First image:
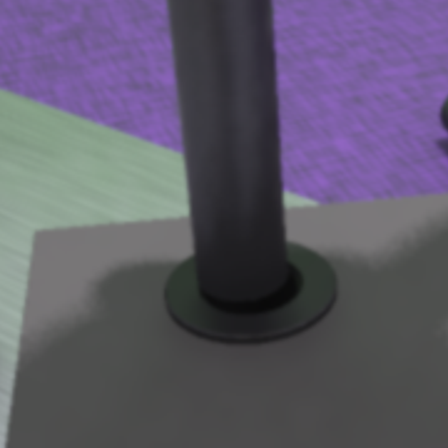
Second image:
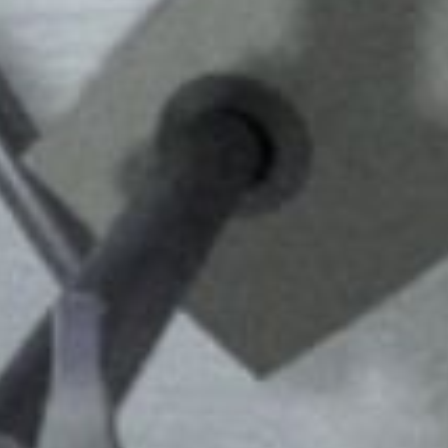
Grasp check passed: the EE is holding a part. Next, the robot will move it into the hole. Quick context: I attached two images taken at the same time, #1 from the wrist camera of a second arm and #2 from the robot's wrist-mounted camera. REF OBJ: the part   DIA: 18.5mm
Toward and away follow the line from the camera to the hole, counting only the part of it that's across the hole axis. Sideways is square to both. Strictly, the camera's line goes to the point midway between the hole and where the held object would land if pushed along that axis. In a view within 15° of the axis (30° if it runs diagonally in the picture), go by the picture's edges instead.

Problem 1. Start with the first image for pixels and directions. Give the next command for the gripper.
Shift the part 1.6 mm right and 2.1 mm toward the camera. Then guide it straight in.
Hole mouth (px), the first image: (251, 283)
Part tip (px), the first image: (242, 277)
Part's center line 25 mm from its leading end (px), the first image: (234, 170)
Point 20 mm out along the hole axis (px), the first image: (244, 198)
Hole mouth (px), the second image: (230, 150)
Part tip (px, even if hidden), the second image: (218, 147)
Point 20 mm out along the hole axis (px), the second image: (201, 198)
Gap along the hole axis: 0.1 mm
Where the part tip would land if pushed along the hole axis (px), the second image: (219, 147)
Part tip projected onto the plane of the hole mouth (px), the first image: (242, 278)
